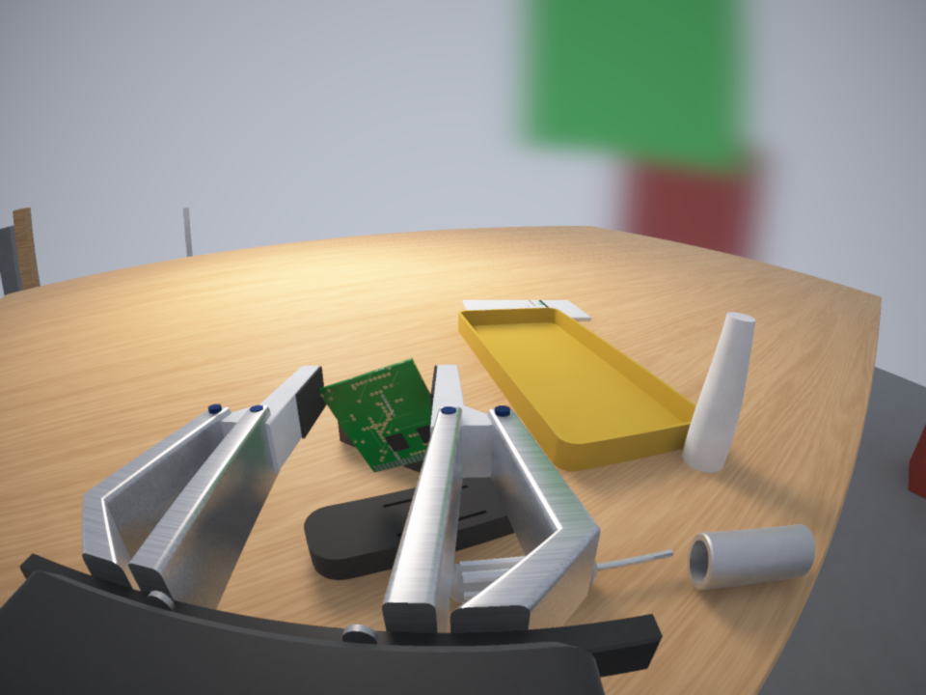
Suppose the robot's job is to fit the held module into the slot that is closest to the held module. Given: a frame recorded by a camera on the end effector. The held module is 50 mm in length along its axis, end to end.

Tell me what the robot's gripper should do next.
Tilt the held module's top 22° right and 10° farther from the camera, pivoting on its bottom. Twist it 24° counterclockwise, as seen from its top. Shift the held module 4.7 mm right and 3.3 mm closer to the camera. Then push it straight in.
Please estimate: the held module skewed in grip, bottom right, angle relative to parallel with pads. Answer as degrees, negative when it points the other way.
19
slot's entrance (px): [426, 496]
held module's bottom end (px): [415, 461]
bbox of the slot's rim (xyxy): [382, 484, 468, 507]
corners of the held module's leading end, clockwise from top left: [374, 470], [458, 448], [458, 450], [374, 473]
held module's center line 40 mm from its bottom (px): [374, 394]
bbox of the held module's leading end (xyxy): [374, 448, 458, 473]
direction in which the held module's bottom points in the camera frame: [0.33, 0.79, 0.52]
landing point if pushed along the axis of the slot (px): [416, 492]
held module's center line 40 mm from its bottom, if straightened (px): [413, 378]
